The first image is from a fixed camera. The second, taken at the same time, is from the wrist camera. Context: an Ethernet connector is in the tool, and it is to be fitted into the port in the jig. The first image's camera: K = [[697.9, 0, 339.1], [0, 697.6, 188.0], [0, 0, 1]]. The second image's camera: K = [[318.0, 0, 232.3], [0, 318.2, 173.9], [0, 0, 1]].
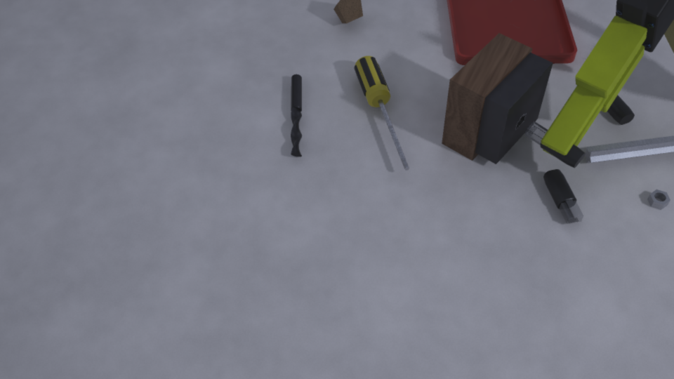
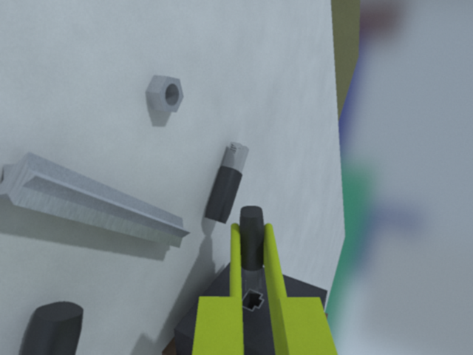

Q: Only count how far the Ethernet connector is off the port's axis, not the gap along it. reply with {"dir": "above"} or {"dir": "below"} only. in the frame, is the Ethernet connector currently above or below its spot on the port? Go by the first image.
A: {"dir": "below"}

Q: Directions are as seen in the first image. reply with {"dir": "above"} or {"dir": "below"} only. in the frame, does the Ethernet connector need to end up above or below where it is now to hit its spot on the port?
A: {"dir": "above"}

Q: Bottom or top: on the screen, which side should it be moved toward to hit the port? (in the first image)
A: top

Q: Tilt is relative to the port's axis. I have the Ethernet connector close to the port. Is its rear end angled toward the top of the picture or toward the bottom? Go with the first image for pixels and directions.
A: Bottom
